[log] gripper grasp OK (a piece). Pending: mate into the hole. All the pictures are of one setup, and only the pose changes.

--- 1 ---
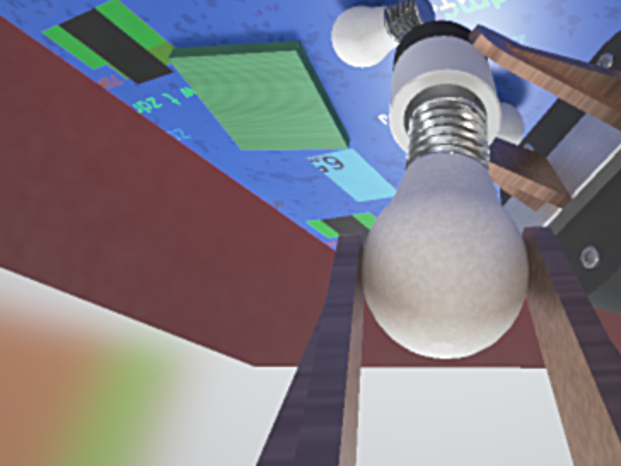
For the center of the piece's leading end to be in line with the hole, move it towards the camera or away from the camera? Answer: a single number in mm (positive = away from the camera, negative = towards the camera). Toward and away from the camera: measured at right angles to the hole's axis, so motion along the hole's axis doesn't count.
2
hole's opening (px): (445, 120)
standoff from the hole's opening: 4 mm

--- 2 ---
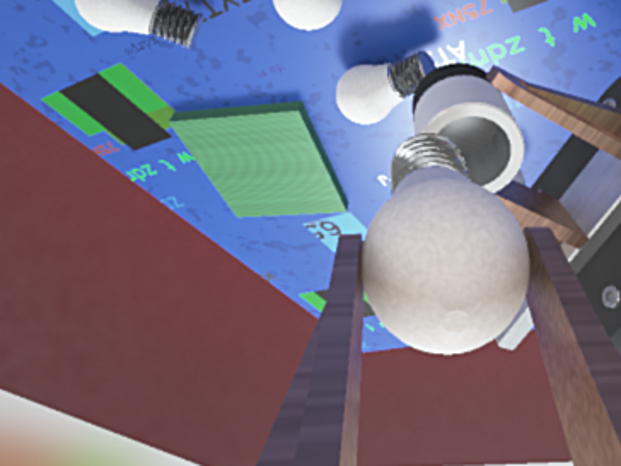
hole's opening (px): (470, 153)
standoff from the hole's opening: 3 mm

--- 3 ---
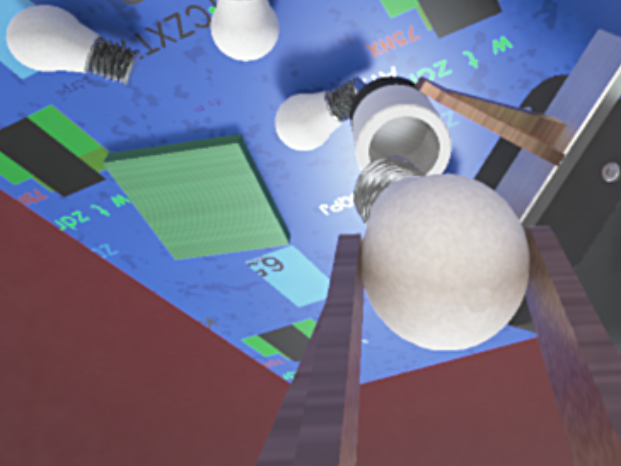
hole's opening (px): (404, 150)
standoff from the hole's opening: 17 mm

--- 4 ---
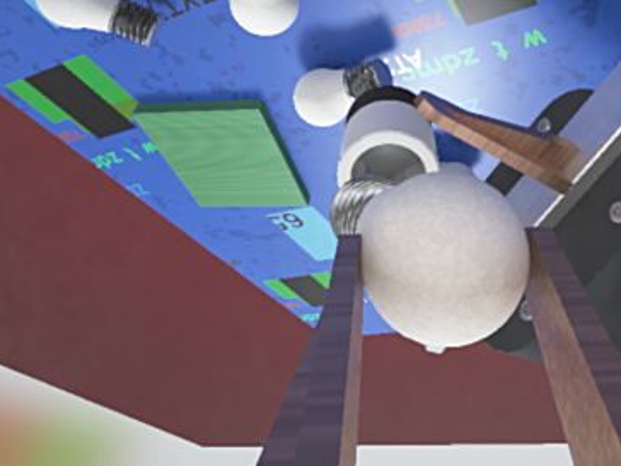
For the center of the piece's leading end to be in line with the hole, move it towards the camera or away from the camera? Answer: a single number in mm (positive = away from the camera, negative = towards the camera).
0
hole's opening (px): (388, 177)
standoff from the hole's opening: 12 mm

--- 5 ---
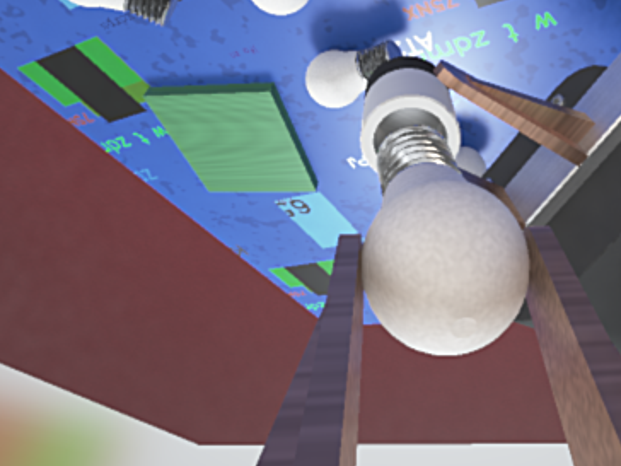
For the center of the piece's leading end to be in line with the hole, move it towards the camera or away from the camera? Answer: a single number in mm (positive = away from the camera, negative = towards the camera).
3
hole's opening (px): (410, 141)
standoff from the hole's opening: 12 mm

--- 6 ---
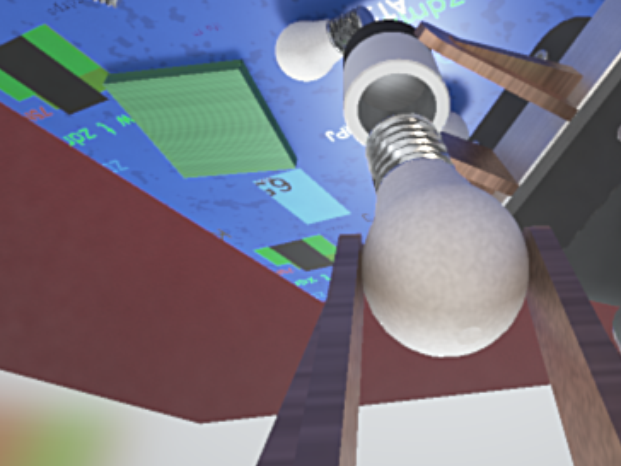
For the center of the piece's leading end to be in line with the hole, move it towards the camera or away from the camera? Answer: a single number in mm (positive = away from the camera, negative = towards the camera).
-2
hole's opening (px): (397, 109)
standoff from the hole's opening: 9 mm

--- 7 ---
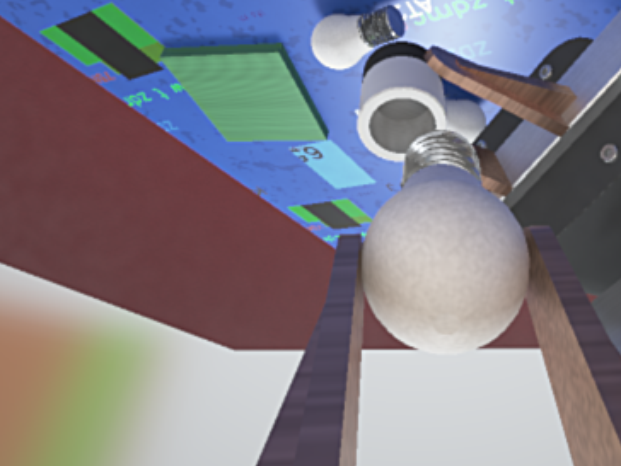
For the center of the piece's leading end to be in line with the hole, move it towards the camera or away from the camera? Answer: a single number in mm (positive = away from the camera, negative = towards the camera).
8
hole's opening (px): (402, 126)
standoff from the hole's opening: 24 mm
